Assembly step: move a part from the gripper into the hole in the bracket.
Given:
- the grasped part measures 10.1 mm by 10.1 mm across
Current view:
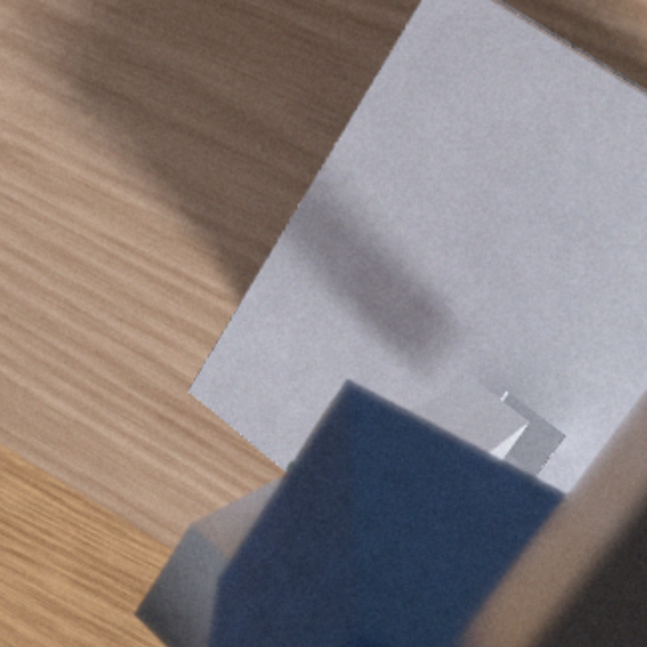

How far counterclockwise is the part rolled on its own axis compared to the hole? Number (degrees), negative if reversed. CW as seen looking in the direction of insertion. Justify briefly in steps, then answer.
Across its leading end, its midline runs from (454, 404) to (509, 449)
Matched to the hole, that would run from (454, 404) to (509, 449)
So it's rolled about 0°
Final answer: 0

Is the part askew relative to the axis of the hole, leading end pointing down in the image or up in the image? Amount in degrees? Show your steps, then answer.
Leading end at (481, 426)
50 mm back along its center line: (336, 524)
If it were straight, that would be at (358, 549)
The difference has a component of 21.5 px up in the image
At about 9.65 px/mm, that's 21.5 / 9.65 = 2.2 mm
Its rear end leans asin(2.2 / 50) = 3° that way, so its leading end points down in the image
Final answer: Down, 3°

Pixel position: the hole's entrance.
(516, 440)

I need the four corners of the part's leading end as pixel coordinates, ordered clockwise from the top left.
(472, 377), (529, 421), (490, 476), (435, 431)

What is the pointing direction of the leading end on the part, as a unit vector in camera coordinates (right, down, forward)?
[0.43, -0.02, 0.90]

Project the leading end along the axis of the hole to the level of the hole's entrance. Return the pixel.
(494, 414)
